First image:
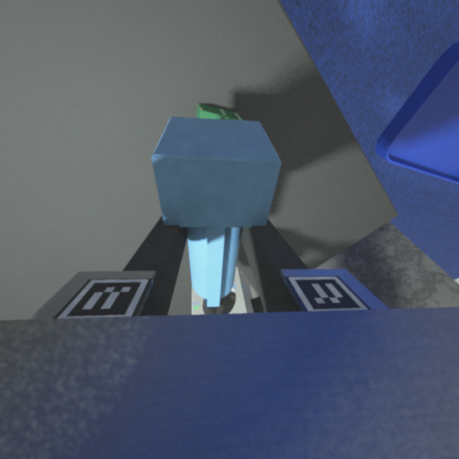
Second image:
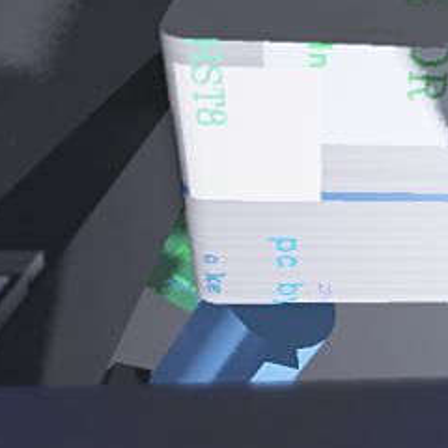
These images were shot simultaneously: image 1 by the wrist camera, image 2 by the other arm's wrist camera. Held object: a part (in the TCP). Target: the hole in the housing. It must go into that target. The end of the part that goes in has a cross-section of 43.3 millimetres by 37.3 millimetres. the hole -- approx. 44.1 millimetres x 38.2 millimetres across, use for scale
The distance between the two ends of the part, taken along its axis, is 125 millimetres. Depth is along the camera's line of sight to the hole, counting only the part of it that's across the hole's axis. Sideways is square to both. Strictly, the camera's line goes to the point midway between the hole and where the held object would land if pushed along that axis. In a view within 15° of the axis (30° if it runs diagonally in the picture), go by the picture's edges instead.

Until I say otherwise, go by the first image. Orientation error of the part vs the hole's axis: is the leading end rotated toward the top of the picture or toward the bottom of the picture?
down
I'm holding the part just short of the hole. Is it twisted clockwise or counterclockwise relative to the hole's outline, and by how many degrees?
Clockwise, 5 degrees.
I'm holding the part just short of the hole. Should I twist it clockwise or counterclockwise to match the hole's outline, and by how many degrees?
Counterclockwise, 5 degrees.
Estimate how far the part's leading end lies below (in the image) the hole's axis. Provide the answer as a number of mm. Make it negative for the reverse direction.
-9.4
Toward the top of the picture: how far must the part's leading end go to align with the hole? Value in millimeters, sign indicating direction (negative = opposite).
-9.4
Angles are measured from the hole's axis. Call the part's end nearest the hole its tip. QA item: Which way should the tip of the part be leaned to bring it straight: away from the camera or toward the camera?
The tip should be leaned 18° toward the camera.
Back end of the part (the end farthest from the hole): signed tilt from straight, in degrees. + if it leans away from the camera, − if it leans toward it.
-18°
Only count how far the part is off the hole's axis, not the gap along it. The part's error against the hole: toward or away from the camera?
Toward
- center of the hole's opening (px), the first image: (218, 300)
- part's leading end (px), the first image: (213, 280)
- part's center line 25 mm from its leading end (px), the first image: (213, 262)
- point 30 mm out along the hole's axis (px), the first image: (204, 286)
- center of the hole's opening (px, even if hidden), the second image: (325, 194)
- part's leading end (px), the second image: (281, 293)
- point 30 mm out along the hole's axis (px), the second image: (323, 273)
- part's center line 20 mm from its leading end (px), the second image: (250, 334)
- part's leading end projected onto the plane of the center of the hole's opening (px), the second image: (278, 198)
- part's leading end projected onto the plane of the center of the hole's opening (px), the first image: (229, 298)
